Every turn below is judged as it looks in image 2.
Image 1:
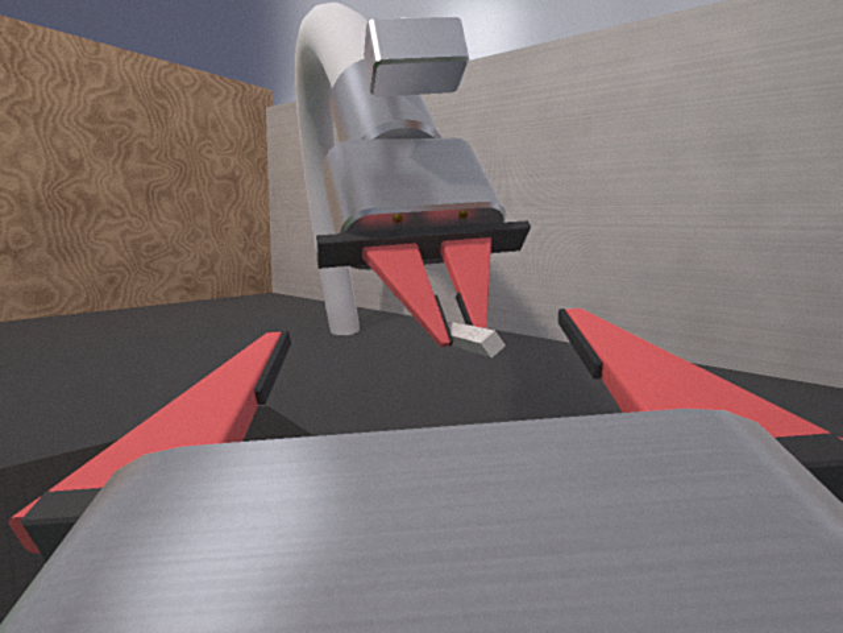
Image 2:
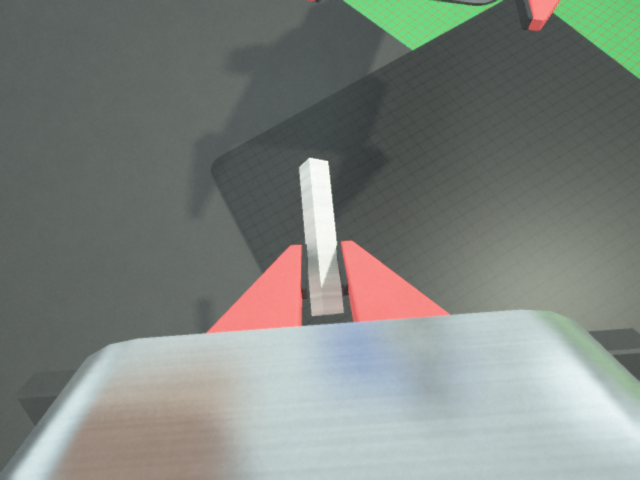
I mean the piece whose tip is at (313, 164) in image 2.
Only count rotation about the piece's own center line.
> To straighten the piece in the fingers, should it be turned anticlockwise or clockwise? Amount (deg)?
Anticlockwise, 32°
